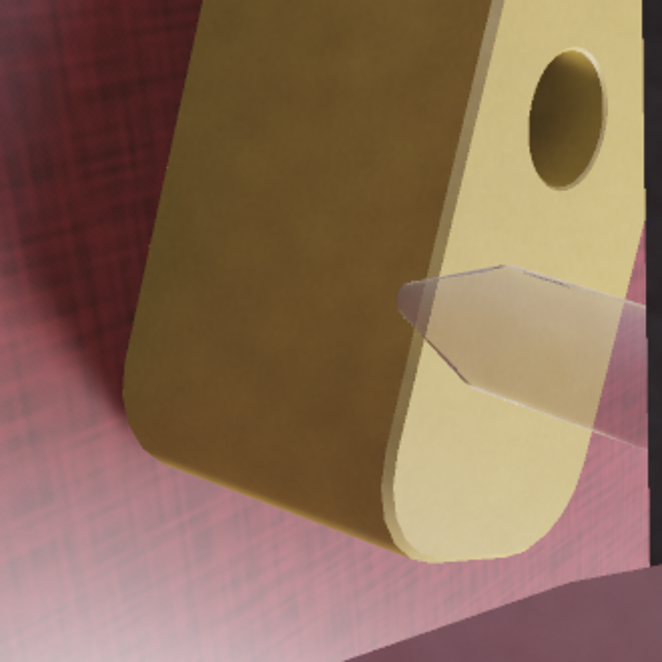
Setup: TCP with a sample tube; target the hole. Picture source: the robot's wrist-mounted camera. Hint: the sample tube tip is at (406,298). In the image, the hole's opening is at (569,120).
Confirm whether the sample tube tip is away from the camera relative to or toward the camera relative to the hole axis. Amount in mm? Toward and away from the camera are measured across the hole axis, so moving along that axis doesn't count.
toward, 22.6 mm
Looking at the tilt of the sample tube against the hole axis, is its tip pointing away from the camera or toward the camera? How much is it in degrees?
0°
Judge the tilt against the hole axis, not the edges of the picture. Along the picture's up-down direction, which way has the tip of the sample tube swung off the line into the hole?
Upward
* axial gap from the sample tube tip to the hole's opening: 2.5 mm
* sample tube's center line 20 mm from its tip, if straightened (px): (610,353)
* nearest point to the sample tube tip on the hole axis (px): (591,124)
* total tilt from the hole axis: 3°
